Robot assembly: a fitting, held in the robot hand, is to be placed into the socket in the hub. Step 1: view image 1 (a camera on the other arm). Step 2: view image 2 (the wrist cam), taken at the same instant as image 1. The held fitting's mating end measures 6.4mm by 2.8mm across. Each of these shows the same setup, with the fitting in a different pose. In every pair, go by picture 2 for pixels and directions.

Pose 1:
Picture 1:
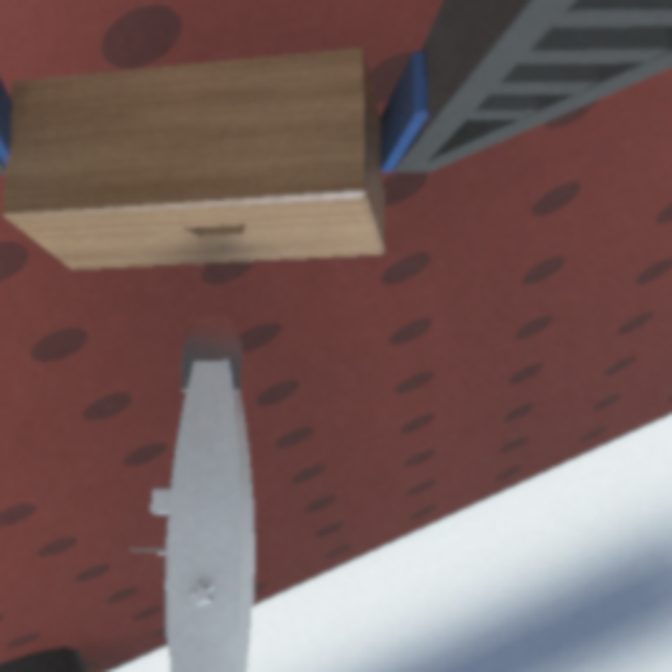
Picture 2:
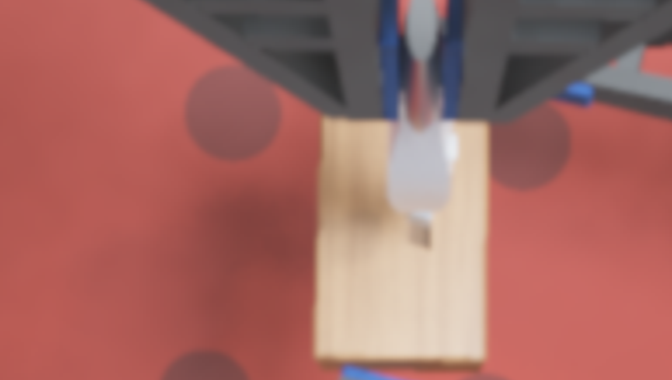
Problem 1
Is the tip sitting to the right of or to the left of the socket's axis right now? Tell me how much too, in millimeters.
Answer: 0 mm
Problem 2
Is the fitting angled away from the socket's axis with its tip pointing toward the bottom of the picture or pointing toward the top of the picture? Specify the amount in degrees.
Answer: 0°
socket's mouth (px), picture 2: (418, 222)
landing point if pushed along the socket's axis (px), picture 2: (418, 222)

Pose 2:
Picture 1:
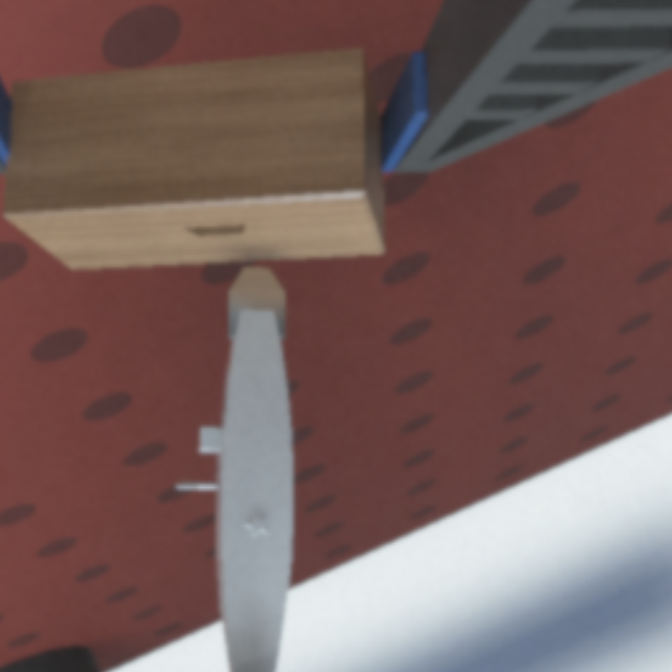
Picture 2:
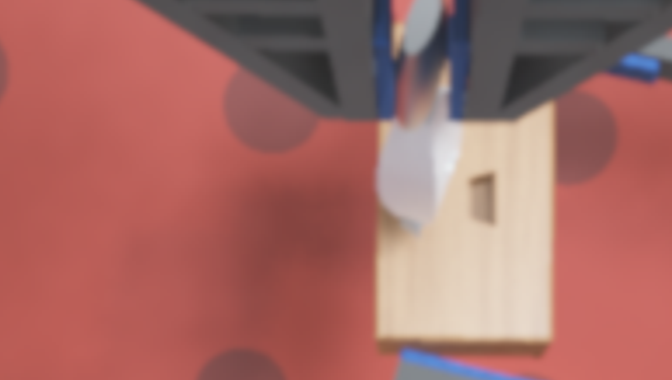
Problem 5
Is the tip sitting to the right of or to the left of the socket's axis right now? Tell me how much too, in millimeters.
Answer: 8 mm left
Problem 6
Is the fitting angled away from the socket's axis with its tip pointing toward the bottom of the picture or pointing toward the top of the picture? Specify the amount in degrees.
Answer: 0°
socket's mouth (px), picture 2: (482, 198)
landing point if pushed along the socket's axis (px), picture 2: (418, 220)

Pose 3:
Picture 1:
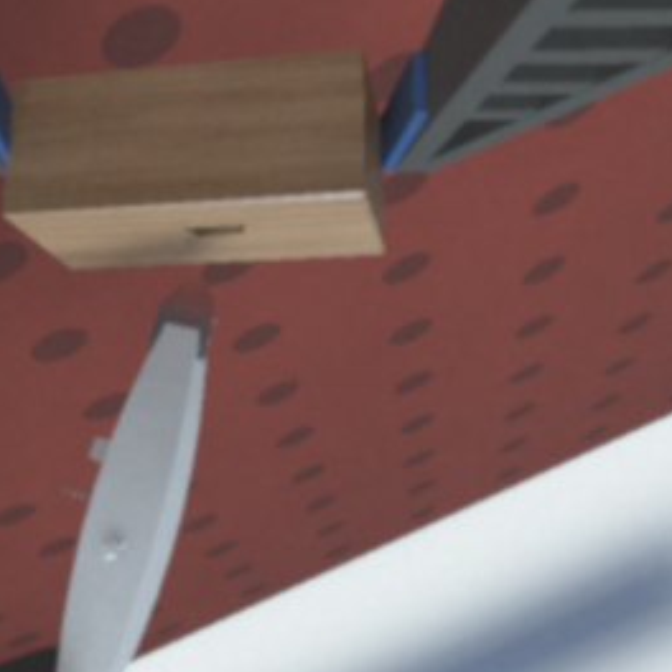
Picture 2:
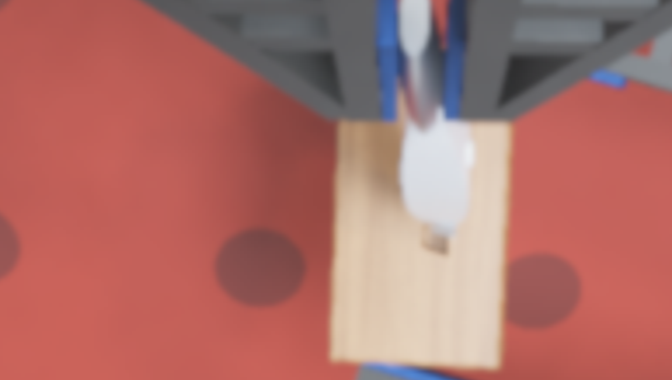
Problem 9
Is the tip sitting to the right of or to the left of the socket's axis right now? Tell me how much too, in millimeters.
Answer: 2 mm right
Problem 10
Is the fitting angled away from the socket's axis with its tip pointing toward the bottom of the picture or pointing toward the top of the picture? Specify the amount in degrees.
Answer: 14° down
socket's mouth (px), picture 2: (436, 227)
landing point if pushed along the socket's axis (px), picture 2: (449, 215)

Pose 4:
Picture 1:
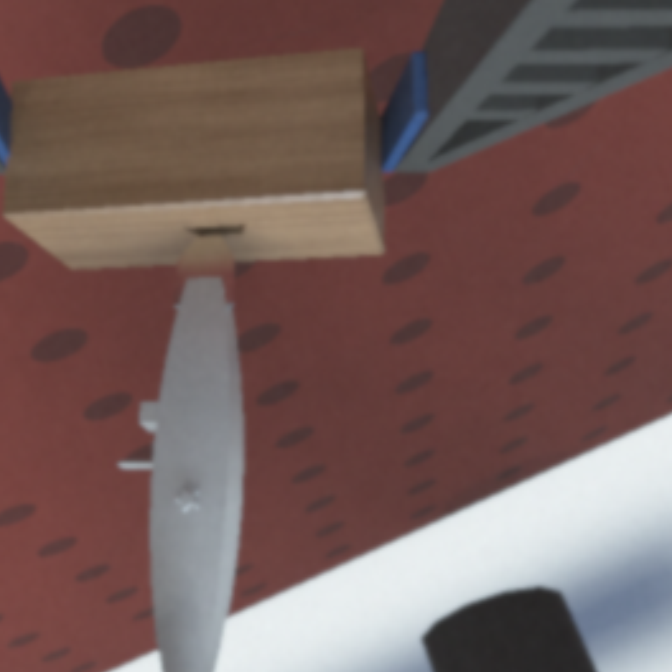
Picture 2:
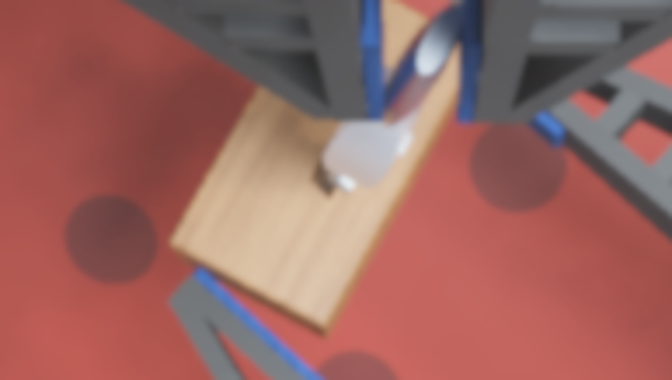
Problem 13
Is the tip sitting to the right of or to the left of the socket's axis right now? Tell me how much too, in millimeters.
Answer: 2 mm right
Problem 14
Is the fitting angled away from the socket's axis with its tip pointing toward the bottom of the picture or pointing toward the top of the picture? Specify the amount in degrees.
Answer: 3° up
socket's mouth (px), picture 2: (331, 168)
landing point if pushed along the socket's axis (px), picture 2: (345, 171)
